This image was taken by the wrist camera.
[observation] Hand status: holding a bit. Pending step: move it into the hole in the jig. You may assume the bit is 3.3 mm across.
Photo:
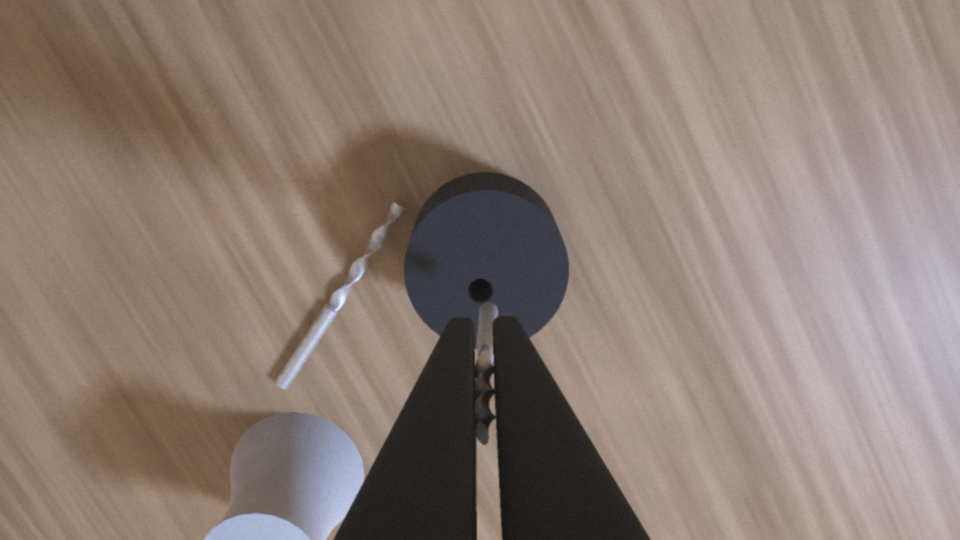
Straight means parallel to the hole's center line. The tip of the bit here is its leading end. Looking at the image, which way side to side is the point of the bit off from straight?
Right

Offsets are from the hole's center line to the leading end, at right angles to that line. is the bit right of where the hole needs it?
yes

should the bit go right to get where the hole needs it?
no

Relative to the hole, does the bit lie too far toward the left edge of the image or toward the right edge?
It lies too far toward the right edge.
